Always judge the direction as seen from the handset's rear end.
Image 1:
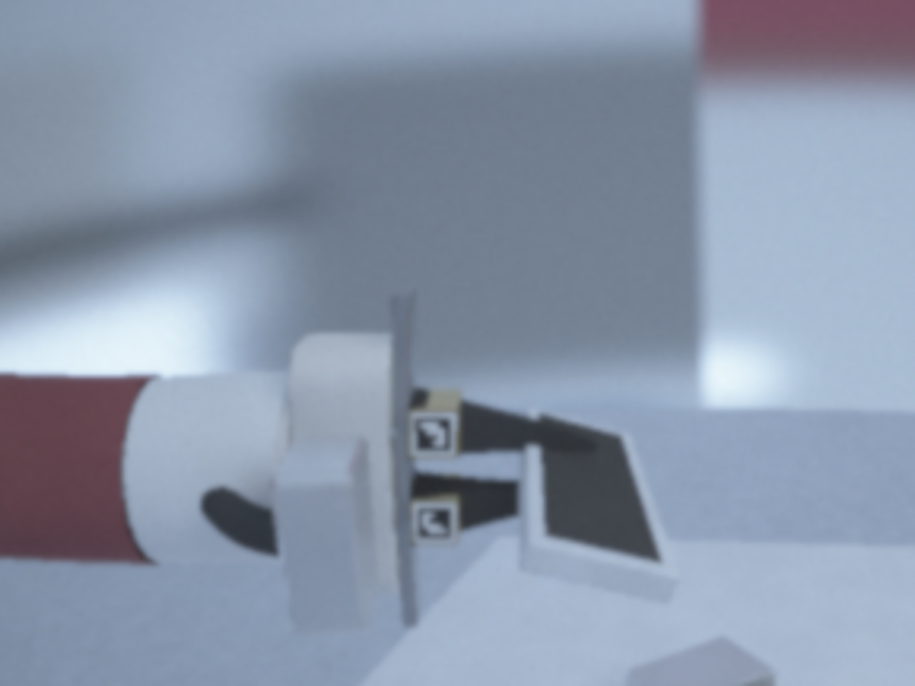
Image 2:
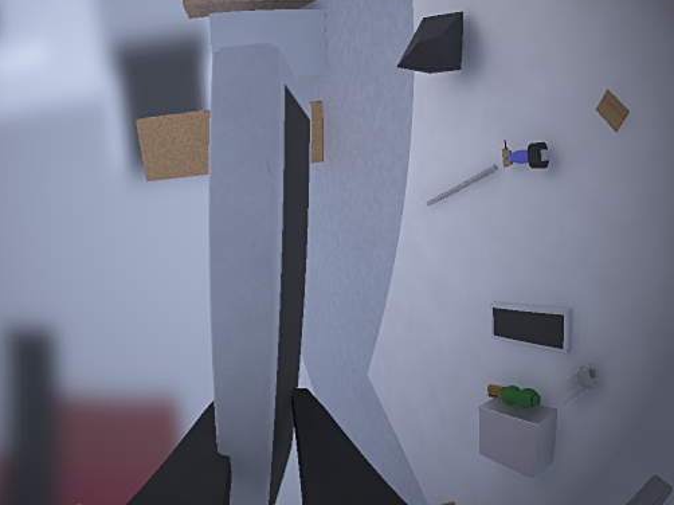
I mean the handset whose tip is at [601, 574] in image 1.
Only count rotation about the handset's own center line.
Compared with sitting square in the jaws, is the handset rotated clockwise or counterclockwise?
Counterclockwise
